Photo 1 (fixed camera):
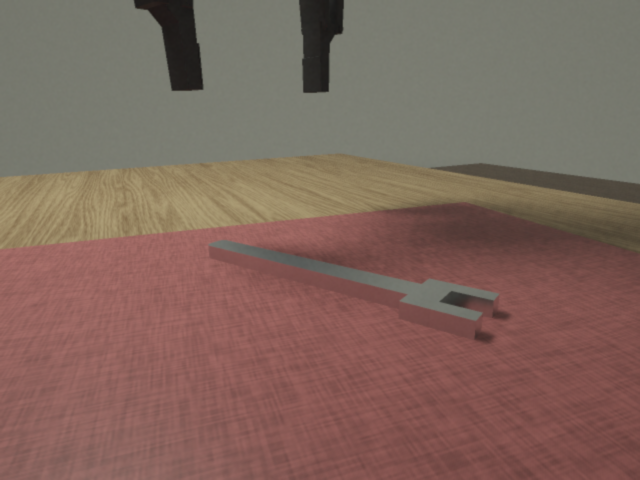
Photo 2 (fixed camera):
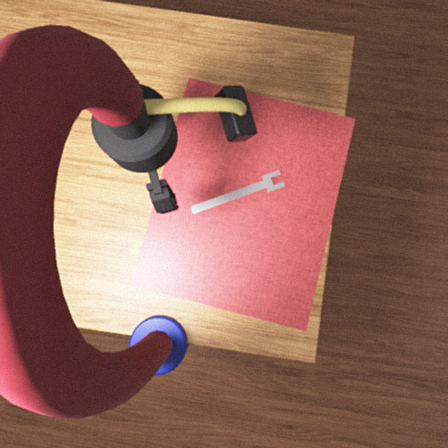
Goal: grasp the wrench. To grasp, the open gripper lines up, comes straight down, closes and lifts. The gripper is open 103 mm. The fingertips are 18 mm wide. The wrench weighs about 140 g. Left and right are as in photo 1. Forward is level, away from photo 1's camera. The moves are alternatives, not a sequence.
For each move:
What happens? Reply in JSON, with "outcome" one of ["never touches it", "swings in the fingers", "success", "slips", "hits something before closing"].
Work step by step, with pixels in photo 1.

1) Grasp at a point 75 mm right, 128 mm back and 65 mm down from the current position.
Open fingertips: [328, 268] and [455, 213]
Their height above the table: 28 mm
Way in: clear.
Between the pads: nothing. They close 20 mm short of it.
Answer: {"outcome": "never touches it"}

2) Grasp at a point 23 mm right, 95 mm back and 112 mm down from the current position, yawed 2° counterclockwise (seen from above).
Open fingertips: [216, 343] and [349, 275]
Their height above the table: -18 mm
Way in: a finger hits the table at [362, 250].
Answer: {"outcome": "hits something before closing"}
